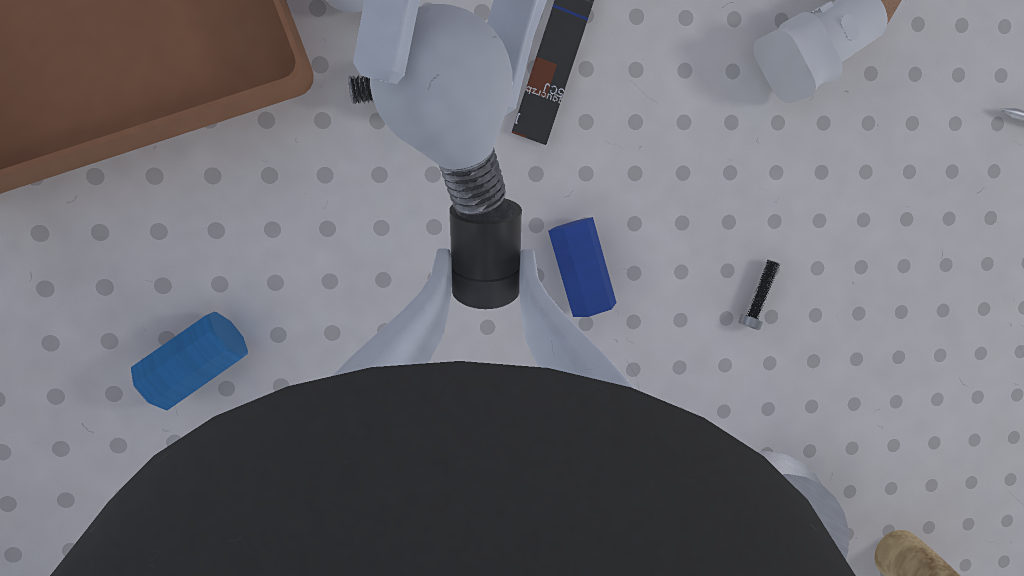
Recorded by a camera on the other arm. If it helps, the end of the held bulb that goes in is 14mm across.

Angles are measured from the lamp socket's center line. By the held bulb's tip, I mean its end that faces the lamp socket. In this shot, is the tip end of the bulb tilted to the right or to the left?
It's tilted to the right.

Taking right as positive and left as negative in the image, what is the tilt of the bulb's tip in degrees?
14°

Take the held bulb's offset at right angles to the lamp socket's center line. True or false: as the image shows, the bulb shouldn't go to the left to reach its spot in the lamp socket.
True

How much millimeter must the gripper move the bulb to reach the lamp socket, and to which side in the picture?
1 mm to the right

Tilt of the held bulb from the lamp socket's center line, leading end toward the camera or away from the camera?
away

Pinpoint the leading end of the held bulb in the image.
[479, 198]

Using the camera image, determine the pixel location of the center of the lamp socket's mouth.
[485, 209]

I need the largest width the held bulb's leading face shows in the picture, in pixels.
54 px

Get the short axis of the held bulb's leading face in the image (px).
32 px

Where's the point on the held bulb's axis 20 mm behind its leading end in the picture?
[457, 128]

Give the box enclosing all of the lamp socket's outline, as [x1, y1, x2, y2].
[455, 198, 515, 221]

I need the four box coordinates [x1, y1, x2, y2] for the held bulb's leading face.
[453, 181, 506, 215]

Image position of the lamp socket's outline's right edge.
[515, 209]

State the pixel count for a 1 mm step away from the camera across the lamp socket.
1.6

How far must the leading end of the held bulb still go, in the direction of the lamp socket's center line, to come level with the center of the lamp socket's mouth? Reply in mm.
2 mm

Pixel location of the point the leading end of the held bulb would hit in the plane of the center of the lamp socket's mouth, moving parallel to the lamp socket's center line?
[479, 207]
